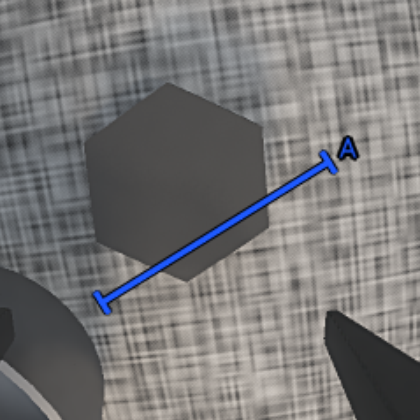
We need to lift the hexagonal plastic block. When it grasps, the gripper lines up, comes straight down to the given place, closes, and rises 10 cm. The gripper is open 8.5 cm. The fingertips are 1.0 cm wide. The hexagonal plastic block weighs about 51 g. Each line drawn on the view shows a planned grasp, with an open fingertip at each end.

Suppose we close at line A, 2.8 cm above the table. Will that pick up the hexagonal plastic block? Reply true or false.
false
